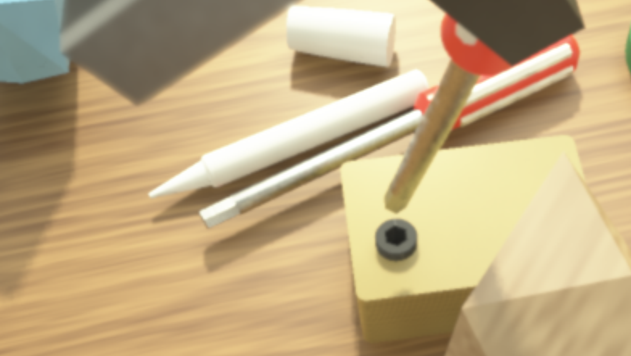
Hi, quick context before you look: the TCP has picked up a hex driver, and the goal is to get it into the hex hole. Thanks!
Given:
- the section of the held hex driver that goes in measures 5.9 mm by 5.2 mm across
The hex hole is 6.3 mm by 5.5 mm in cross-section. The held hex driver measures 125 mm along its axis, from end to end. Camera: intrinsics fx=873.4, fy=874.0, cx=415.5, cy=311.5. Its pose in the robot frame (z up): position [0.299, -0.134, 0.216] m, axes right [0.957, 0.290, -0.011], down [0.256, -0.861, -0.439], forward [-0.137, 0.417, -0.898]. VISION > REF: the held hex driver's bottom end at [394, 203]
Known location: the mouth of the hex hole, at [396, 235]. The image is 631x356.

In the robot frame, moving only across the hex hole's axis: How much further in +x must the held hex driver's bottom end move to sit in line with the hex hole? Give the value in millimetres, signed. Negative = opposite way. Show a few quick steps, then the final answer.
Move right ≈ -0.1 mm, along [0.94, 0.35, 0.00]
Move away from the camera ≈ -2.1 mm, along [-0.35, 0.94, 0.00]
x: -0.1 × 0.94 + -2.1 × -0.35 = 0.6 mm
So: 0.6

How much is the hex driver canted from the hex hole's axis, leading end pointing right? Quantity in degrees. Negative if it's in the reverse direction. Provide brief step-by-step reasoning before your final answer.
Leading end at [394, 203]
50 mm back along its center line: [445, 105]
If it were straight, that would be at [385, 55]
The difference has a component of 56.6 px right
At about 5.38 px/mm, that's 56.6 / 5.38 = 10.5 mm
Its back end leans asin(10.5 / 50) = 12° that way, so its leading end points left
So: -12

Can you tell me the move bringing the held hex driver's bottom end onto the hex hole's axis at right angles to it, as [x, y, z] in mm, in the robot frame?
[0.6, -2.0, 0.0]

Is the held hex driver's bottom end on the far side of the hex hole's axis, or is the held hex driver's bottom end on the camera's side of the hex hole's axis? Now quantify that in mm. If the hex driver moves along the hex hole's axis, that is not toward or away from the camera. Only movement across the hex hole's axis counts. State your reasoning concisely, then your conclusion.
Leading end at [394, 203], hex hole at [396, 235]
Gap along the axis ≈ 11.5 mm
Pushed straight in, it lands at [396, 228]
Its miss has a component of 7.4 px away from the camera
Scale that way ≈ 3.44 px/mm
Offset = 7.4 / 3.44 = 2.2 mm
So: Far side, 2.2 mm

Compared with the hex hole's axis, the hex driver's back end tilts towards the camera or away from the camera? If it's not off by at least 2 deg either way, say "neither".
Towards

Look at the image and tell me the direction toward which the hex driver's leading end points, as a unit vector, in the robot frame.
[-0.27, 0.13, -0.95]

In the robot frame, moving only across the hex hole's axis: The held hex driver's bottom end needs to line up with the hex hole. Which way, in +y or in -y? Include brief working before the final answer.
Move right ≈ -0.1 mm, along [0.94, 0.35, 0.00]
Move away from the camera ≈ -2.1 mm, along [-0.35, 0.94, 0.00]
y: -0.1 × 0.35 + -2.1 × 0.94 = -2.0 mm
So: -y
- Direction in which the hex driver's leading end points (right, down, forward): [-0.21, 0.24, 0.95]
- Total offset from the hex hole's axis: 2.1 mm
